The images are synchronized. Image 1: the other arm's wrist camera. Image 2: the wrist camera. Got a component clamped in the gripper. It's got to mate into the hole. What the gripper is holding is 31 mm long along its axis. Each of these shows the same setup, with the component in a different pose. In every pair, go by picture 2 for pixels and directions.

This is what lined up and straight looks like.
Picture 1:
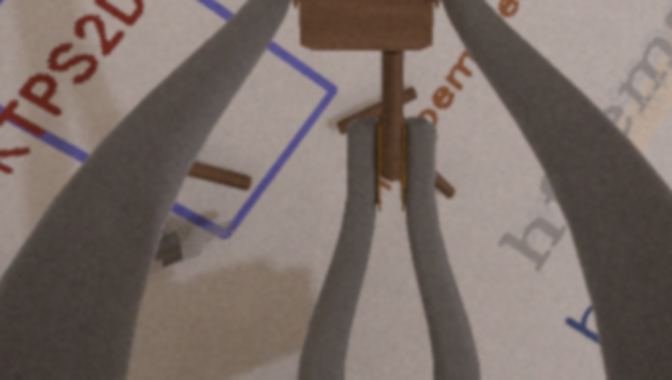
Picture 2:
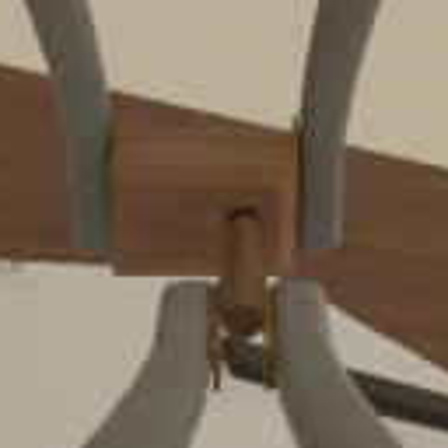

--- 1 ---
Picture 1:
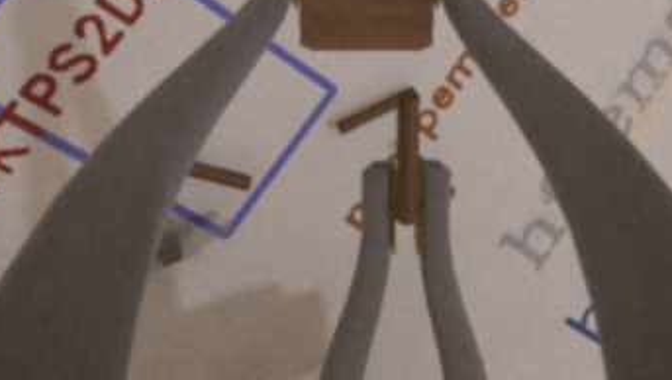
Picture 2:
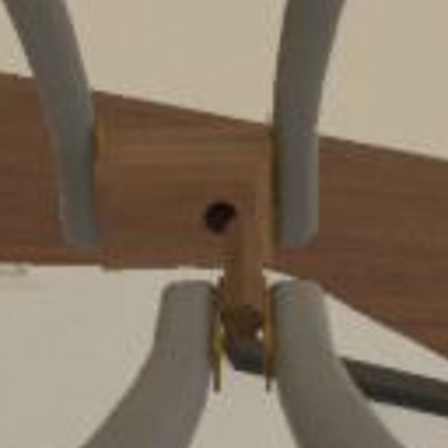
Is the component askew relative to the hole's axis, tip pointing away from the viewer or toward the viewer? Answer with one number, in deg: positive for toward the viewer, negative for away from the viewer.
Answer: 0
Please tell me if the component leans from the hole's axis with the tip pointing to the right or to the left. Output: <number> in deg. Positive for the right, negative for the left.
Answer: 0
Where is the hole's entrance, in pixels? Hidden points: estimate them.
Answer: [220, 218]

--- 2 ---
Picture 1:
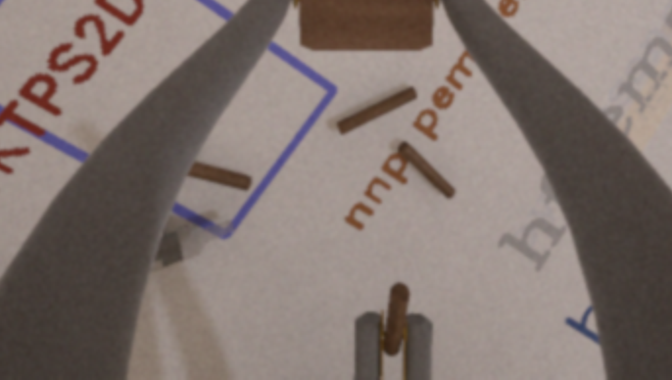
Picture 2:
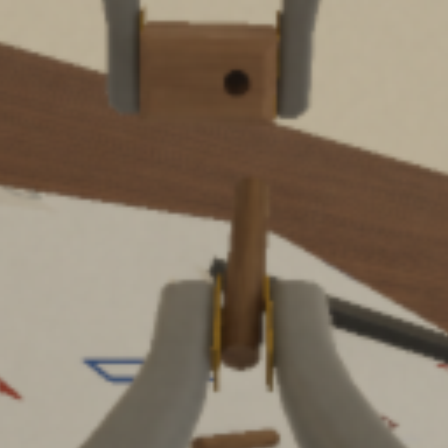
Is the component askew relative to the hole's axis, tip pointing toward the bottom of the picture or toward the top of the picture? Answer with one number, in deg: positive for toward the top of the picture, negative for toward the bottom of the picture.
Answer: 22
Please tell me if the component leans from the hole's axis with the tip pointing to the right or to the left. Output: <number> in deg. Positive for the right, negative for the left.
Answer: 3
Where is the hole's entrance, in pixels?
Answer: [236, 83]

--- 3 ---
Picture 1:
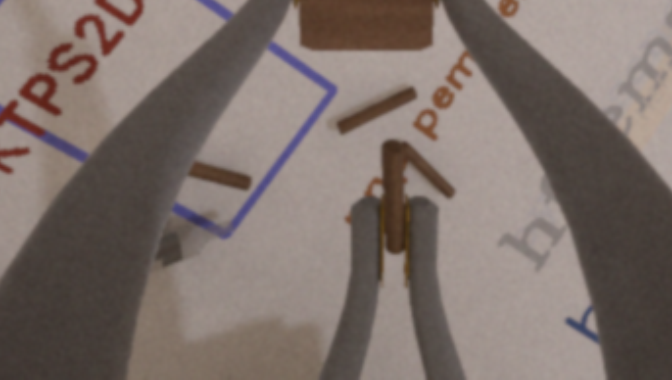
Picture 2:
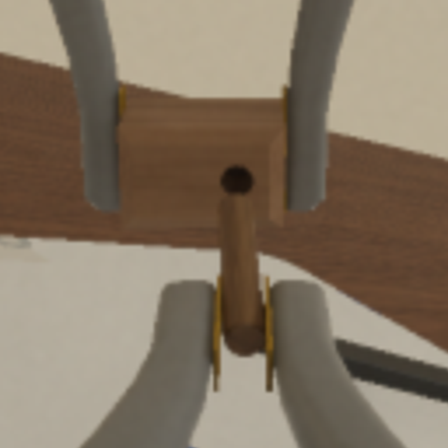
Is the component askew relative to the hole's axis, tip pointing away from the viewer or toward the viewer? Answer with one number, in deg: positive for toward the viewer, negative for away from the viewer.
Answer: 11
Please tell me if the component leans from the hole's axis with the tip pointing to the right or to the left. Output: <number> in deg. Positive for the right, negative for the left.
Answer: -3
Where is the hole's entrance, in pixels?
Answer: [237, 181]

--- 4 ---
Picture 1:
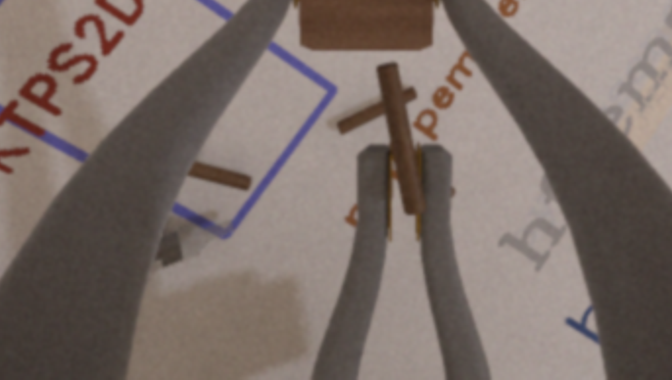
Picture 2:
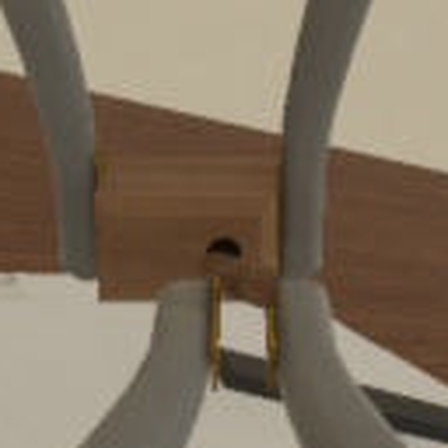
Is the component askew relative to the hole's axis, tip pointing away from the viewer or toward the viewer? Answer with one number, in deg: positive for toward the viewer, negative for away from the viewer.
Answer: -18
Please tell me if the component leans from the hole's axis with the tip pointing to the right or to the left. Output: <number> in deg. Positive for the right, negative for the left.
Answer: -10
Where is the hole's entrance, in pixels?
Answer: [224, 254]
